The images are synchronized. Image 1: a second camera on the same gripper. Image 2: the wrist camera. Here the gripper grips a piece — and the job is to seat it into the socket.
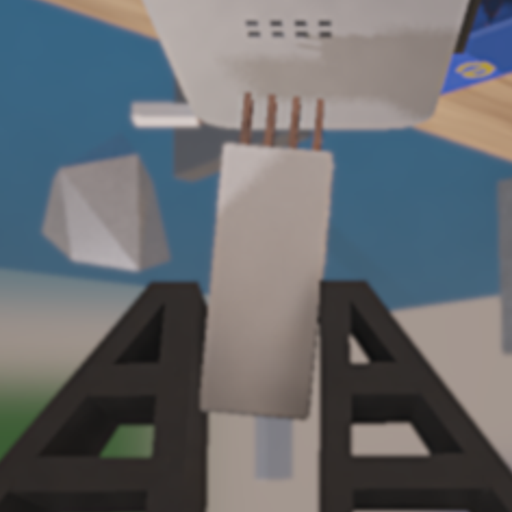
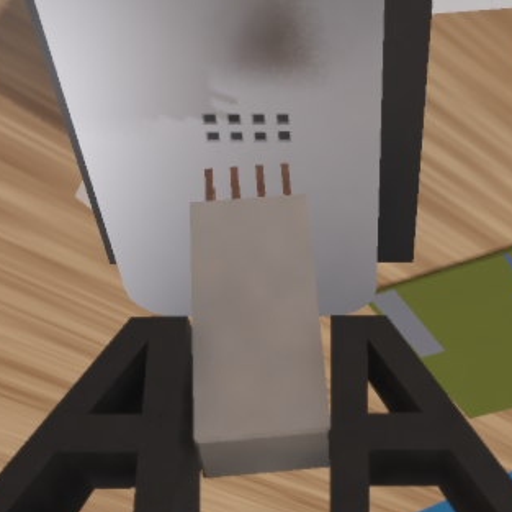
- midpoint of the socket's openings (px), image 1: (289, 29)
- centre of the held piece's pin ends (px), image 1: (285, 100)
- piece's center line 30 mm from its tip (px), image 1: (259, 381)
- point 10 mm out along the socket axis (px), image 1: (289, 121)
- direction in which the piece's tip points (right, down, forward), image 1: [0.09, -1.00, 0.01]
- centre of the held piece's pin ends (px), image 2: (247, 178)
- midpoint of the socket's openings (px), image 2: (247, 128)
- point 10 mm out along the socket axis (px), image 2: (242, 201)
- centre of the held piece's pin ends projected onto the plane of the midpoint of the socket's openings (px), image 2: (251, 124)
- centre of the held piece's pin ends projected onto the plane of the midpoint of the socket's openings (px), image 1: (285, 32)

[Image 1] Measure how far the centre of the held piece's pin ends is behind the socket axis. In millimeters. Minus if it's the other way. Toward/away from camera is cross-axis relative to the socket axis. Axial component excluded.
0.6

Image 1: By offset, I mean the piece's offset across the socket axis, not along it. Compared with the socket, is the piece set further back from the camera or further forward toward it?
Further back

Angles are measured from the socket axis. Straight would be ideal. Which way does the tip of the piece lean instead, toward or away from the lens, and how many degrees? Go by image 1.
Toward the lens, 5.4°

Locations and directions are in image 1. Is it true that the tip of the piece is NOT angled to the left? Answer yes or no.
yes

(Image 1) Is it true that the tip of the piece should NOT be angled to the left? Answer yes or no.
no

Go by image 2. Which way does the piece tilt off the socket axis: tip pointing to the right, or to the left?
left
